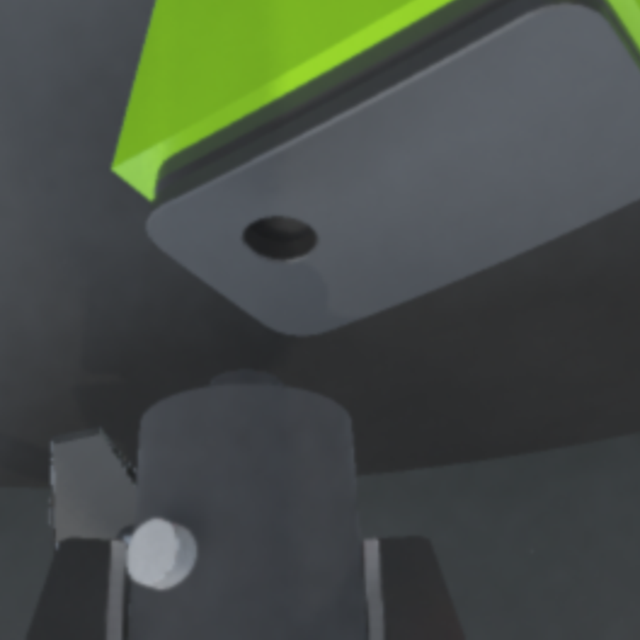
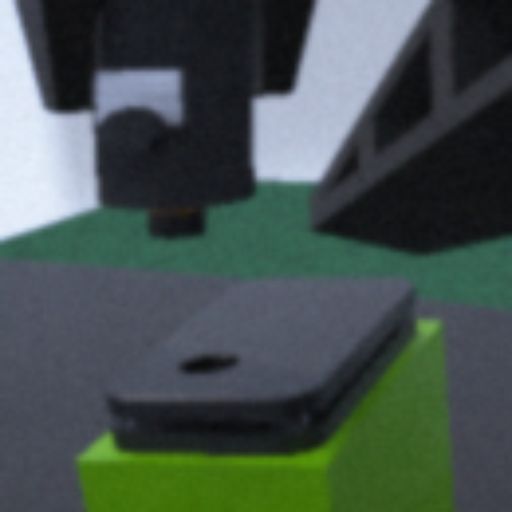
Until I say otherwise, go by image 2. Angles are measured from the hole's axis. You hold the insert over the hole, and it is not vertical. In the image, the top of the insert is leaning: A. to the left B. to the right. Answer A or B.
B
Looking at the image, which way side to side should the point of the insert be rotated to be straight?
Right
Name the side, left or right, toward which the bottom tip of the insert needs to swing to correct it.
right
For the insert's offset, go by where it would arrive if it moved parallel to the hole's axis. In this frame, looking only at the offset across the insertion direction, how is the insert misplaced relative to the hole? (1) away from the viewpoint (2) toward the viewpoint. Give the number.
2
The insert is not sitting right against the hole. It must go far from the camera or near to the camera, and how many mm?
Far from the camera, by 2.0 mm.
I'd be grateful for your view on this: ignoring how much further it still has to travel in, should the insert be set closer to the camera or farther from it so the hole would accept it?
farther
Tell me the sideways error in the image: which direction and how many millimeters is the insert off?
Left, 2.4 mm
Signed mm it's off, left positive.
2.4 mm
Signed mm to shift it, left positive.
-2.4 mm
